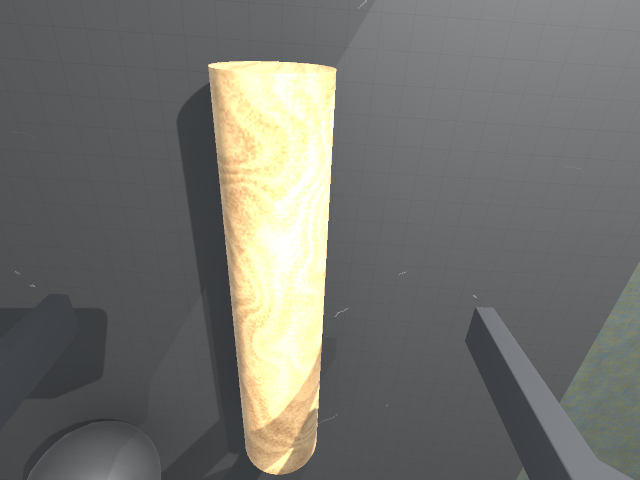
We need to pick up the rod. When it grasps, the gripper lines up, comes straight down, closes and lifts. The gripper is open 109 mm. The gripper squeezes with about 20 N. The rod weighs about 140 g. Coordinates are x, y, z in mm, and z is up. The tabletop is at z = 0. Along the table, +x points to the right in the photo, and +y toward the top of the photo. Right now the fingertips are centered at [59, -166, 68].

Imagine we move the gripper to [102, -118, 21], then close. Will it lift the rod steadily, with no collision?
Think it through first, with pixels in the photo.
Open fingertips: [245, 98] and [582, 112]
Their height above the table: 21 mm
Way in: a finger hits the rod at [234, 84].
Answer: No

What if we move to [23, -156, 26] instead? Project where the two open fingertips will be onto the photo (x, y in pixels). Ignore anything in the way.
[32, 213] and [337, 223]

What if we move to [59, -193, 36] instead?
[144, 313] and [427, 321]

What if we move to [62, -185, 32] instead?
[151, 288] and [435, 297]

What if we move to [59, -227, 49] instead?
[150, 399] and [423, 406]

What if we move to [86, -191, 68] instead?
[190, 376] and [541, 386]

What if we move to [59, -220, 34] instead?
[161, 359] and [417, 366]
